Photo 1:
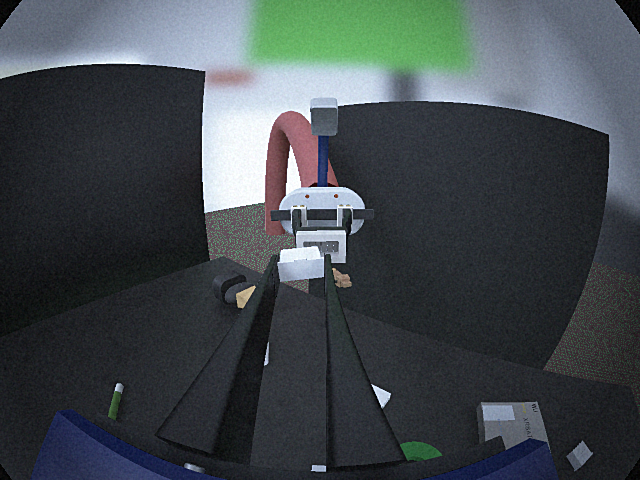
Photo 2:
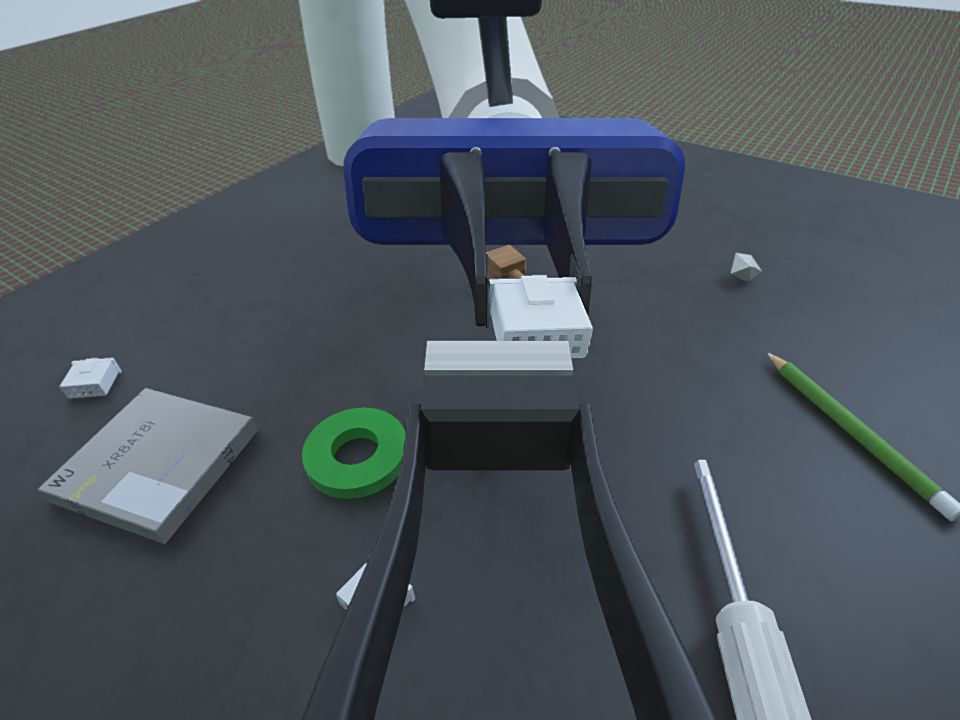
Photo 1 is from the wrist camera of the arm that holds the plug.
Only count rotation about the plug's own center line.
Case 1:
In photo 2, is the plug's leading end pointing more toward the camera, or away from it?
toward
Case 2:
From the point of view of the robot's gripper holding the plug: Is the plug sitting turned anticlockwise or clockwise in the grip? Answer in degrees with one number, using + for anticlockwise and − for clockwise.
3.3
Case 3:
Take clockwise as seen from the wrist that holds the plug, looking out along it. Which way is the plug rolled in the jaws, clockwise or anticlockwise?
anticlockwise
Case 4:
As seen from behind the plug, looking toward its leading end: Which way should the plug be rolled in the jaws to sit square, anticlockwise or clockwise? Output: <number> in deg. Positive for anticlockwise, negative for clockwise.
-3.3
